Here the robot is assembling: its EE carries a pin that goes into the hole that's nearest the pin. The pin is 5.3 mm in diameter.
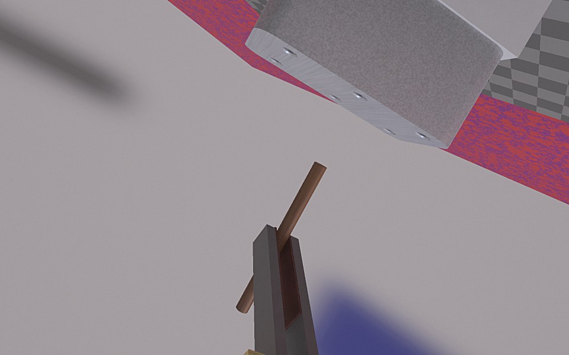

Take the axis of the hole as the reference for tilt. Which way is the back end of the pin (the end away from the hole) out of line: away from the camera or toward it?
Away from the camera
